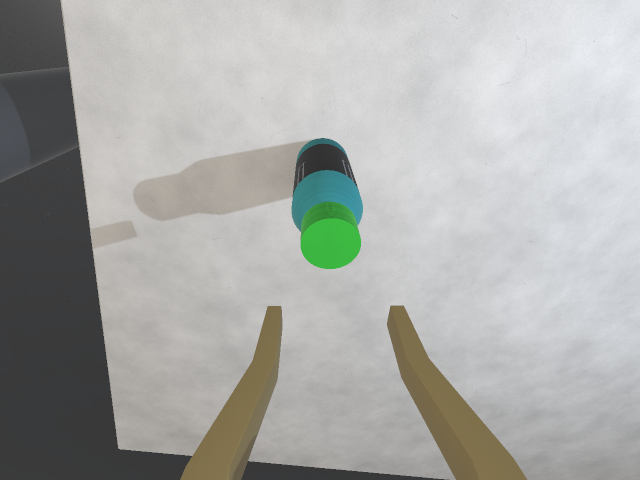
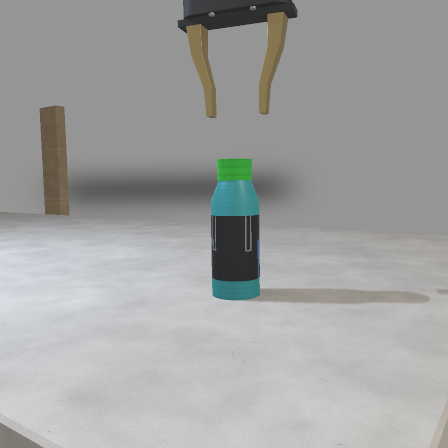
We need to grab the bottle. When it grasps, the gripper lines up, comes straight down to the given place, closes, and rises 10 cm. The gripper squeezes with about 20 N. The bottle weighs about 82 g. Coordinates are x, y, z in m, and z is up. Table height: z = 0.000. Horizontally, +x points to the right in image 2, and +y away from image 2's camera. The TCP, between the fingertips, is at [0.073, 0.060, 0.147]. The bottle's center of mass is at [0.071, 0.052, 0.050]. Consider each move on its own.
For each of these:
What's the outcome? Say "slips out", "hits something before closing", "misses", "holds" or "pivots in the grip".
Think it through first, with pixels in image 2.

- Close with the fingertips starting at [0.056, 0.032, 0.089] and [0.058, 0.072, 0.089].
Open fingertips: [215, 187] and [219, 186]
Their height above the table: 0.089 m
Way in: clear.
The fingers overlap it by 0.022 m from their tips.
They meet a corner or a slope.
That's too steep for friction to hold.
Answer: slips out

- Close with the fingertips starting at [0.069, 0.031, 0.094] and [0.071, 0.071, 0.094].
Open fingertips: [232, 180] and [234, 180]
Their height above the table: 0.094 m
Way in: clear.
The fingers overlap it by 0.017 m from their tips.
Width at the pads: 0.027 m
Once gripped, the pads press on it head-on.
Weight: about 82 g
Center of mass: [235, 234], 0.001 m horizontally from the middle of where it's gripped
The pads can hold that.
Answer: holds

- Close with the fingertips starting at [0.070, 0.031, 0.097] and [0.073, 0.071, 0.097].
Open fingertips: [235, 176] and [236, 177]
Their height above the table: 0.097 m
Way in: clear.
The fingers overlap it by 0.014 m from their tips.
Width at the pads: 0.027 m
Once gripped, the pads press on it head-on.
Weight: about 82 g
Center of mass: [235, 234], 0.001 m horizontally from the middle of where it's gripped
The pads can hold that.
Answer: holds

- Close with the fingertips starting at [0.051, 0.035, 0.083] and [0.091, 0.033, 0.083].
Open fingertips: [209, 194] and [261, 193]
Their height above the table: 0.083 m
Way in: clear.
The fingers overlap it by 0.027 m from their tips.
They meet a corner or a slope.
That's too steep for friction to hold.
Answer: slips out

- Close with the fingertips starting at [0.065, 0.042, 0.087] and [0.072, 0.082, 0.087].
Open fingertips: [227, 189] and [235, 188]
Their height above the table: 0.087 m
Way in: a finger hits the bottle at [223, 159].
Answer: hits something before closing

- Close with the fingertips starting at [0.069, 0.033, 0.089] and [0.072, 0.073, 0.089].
Open fingertips: [233, 187] and [235, 186]
Their height above the table: 0.089 m
Way in: clear.
The fingers overlap it by 0.022 m from their tips.
Width at the pads: 0.029 m
Once gripped, the pads press on it about 20° from head-on.
Weight: about 82 g
Center of mass: [235, 234], 0.001 m horizontally from the middle of where it's gripped
The pads can hold that.
Answer: holds

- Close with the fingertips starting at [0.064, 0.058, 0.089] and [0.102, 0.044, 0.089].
Open fingertips: [226, 186] and [274, 186]
Their height above the table: 0.089 m
Way in: a finger hits the bottle at [228, 160].
Answer: hits something before closing

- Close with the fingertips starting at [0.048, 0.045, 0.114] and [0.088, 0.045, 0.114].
Open fingertips: [205, 154] and [256, 153]
Their height above the table: 0.114 m
Way in: clear.
Between the pads: nothing. They close 0.004 m short of it.
Answer: misses
